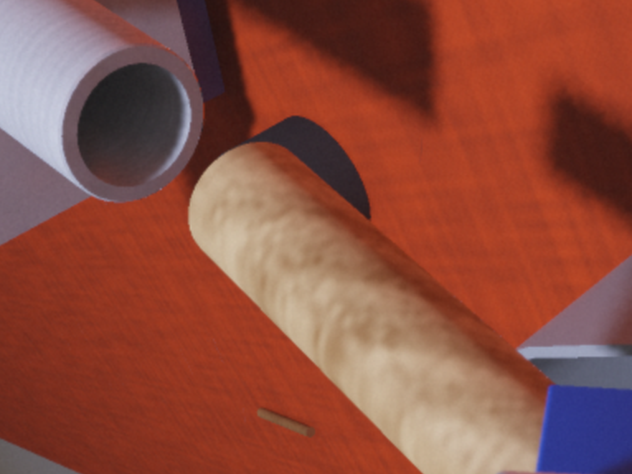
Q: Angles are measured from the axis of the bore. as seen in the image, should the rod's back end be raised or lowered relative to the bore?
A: it should be raised.

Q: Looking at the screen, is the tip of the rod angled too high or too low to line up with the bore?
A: Too high

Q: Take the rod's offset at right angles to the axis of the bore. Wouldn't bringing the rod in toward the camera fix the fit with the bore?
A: No

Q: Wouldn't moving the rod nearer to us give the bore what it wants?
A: No

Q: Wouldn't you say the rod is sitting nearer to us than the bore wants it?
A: Yes

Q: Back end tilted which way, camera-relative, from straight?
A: Toward the camera.
